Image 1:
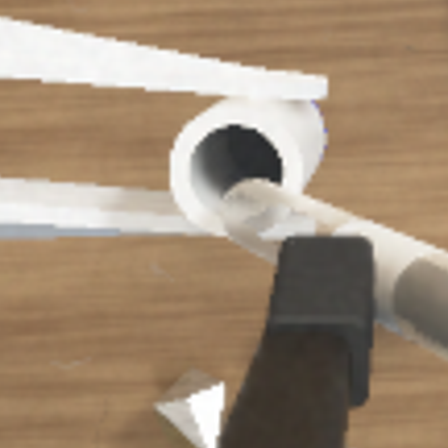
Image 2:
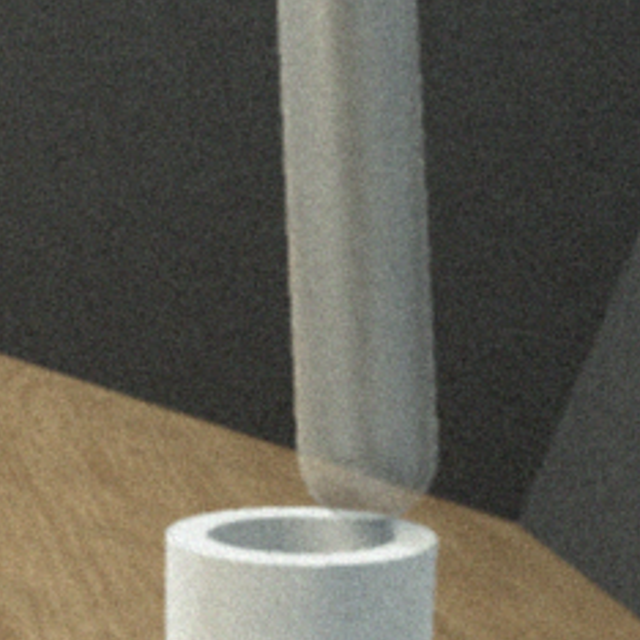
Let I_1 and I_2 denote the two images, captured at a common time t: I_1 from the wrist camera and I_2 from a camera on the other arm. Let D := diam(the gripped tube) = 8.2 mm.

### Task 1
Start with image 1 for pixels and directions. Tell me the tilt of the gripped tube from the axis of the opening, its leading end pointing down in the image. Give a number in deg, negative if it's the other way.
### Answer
+1
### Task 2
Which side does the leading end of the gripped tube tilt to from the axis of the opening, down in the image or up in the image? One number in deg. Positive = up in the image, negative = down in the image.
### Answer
-1
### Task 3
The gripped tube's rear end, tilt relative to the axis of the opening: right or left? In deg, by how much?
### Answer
20° right
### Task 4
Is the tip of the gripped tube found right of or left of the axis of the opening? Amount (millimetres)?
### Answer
1 mm right
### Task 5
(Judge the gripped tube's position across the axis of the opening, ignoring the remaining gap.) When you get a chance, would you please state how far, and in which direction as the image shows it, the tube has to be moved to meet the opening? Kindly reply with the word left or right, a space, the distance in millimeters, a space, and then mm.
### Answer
left 1 mm
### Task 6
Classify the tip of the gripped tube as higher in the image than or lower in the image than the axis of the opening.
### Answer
Lower
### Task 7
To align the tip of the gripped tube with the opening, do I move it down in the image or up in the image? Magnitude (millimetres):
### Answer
4 mm up
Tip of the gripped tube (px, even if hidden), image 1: (247, 210)
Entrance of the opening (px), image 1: (235, 172)
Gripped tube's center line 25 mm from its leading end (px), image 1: (304, 237)
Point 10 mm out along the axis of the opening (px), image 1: (226, 182)
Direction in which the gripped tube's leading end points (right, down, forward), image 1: [-0.34, -0.12, 0.93]
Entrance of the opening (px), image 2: (300, 534)
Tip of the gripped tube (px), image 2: (371, 521)
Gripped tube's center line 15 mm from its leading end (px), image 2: (359, 274)
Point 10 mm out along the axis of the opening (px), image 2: (305, 363)
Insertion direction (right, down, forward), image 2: [0.00, 0.95, 0.31]
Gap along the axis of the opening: 0 mm
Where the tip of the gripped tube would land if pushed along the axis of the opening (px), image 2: (370, 528)
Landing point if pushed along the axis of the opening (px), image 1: (248, 209)
